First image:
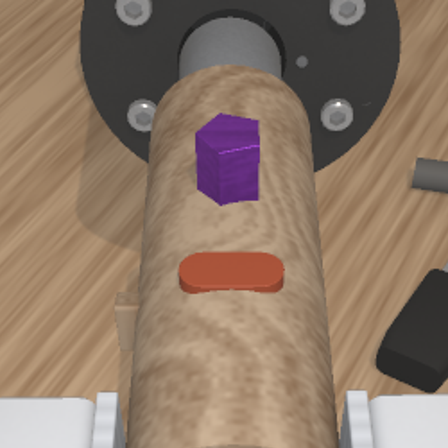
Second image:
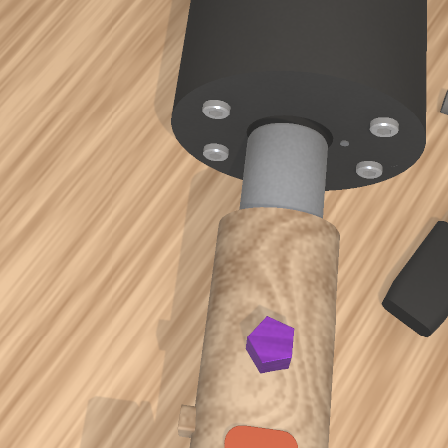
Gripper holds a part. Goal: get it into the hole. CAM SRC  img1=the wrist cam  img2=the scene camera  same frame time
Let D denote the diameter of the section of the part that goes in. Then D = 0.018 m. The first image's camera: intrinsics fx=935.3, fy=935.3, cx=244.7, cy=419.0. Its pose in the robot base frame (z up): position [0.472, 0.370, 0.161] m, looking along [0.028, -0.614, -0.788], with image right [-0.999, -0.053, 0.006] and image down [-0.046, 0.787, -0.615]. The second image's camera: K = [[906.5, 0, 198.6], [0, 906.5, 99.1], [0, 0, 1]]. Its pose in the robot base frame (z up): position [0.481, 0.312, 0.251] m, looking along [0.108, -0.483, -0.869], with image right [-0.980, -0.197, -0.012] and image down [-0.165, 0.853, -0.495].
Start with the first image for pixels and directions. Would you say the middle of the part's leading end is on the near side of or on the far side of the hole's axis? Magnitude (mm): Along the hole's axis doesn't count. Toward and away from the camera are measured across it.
1 mm to the near side
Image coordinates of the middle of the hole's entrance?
(231, 61)
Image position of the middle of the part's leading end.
(230, 62)
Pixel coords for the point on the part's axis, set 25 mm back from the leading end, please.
(230, 149)
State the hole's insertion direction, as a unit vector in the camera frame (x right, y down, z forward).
[-0.01, -0.79, 0.61]
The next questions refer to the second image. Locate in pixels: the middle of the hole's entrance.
(289, 136)
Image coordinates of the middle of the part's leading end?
(287, 141)
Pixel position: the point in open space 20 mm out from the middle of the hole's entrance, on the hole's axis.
(281, 218)
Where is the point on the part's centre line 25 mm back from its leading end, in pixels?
(277, 246)
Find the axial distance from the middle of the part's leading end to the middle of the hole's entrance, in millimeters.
2
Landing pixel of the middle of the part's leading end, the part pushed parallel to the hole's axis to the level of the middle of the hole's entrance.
(288, 135)
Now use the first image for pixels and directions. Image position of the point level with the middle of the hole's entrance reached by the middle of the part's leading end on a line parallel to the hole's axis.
(230, 58)
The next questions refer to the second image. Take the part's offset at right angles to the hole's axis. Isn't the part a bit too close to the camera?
Yes
